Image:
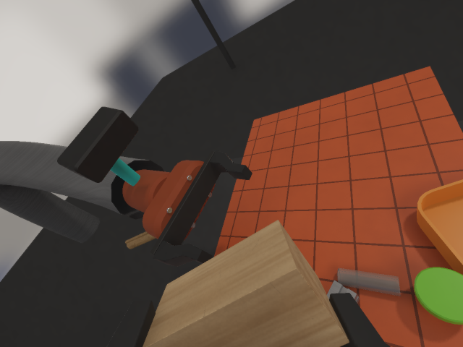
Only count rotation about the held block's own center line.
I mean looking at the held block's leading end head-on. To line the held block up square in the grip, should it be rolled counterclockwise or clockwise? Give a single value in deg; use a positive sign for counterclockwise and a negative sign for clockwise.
32
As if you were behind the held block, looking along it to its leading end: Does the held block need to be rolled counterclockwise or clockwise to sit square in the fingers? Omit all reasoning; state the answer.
clockwise
